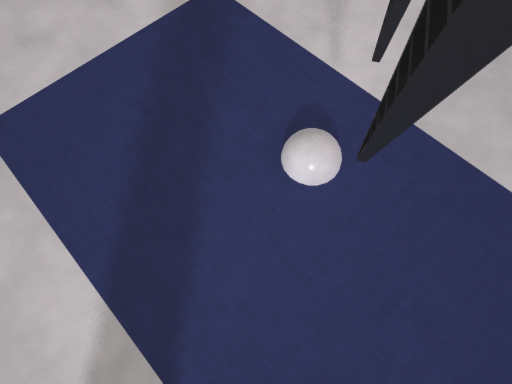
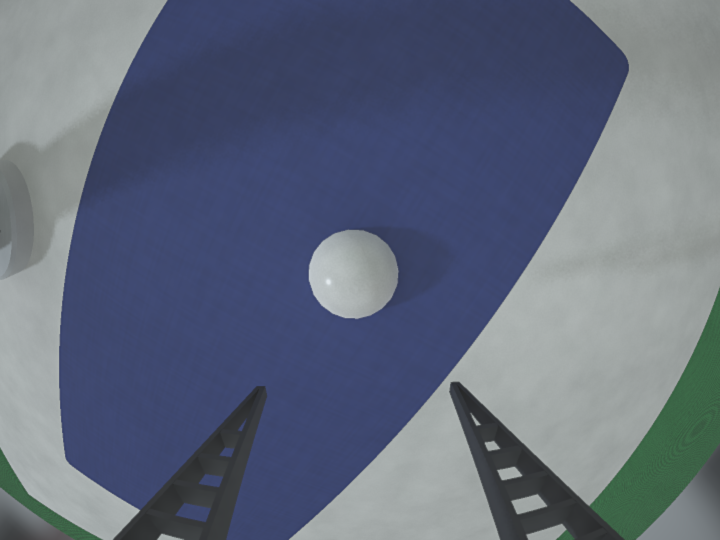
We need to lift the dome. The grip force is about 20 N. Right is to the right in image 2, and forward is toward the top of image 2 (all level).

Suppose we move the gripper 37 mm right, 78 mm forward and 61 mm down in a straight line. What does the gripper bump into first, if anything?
Nothing
